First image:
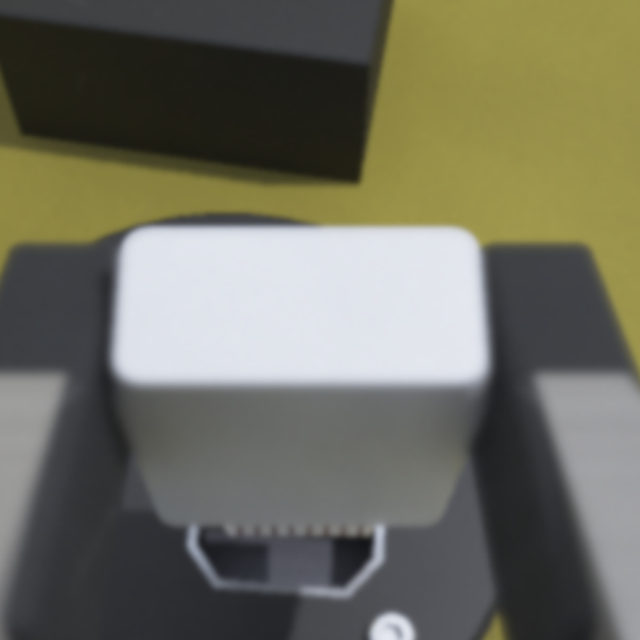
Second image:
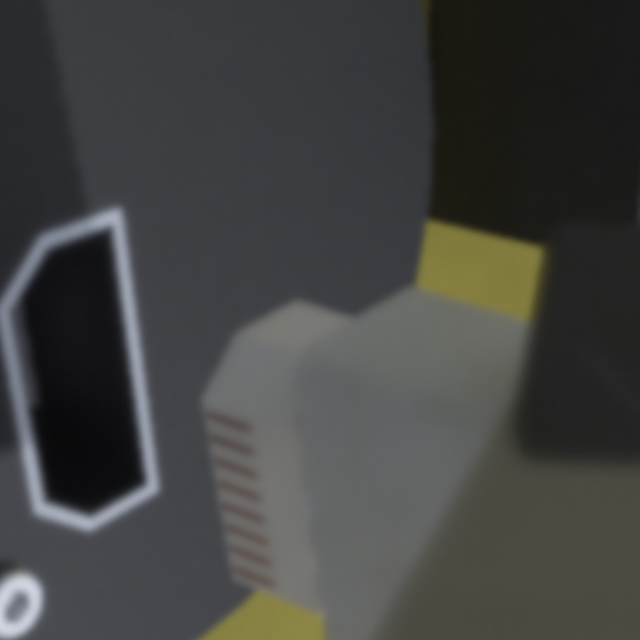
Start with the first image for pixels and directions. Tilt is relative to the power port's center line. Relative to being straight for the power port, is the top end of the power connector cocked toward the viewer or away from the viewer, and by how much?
Toward the viewer, 4°
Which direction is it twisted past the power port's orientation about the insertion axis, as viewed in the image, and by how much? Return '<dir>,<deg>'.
counterclockwise,4
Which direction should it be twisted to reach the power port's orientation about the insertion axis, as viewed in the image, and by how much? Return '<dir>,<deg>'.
clockwise,4
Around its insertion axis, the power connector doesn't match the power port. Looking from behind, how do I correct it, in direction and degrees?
Clockwise by 4°
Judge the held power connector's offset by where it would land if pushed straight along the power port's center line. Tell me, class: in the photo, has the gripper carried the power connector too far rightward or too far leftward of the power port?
It has carried it too far rightward.
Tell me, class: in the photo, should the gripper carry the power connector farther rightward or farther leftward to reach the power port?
It should carry it farther leftward.
